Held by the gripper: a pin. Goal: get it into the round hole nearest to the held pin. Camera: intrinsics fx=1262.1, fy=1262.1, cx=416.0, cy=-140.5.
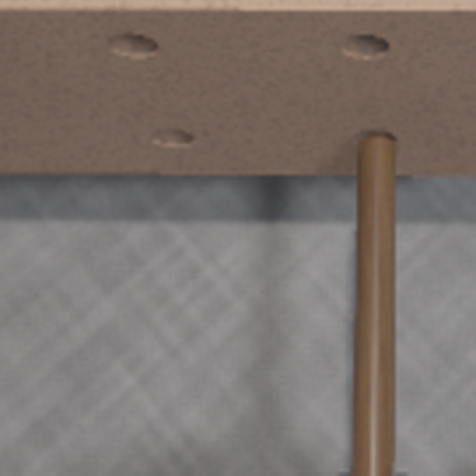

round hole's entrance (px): [374, 139]
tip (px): [377, 139]
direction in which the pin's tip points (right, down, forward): [0.00, -0.85, 0.52]
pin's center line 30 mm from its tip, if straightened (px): [369, 385]
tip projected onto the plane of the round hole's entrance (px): [377, 130]
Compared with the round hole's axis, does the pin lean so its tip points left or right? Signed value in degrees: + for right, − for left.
-1
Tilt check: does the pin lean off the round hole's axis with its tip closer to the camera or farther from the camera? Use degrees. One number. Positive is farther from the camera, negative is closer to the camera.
-4
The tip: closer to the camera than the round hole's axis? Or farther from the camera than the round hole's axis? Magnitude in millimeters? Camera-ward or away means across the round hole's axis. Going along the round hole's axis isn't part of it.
closer, 2.9 mm
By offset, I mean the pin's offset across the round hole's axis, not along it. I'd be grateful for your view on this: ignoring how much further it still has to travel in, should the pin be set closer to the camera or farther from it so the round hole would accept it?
farther
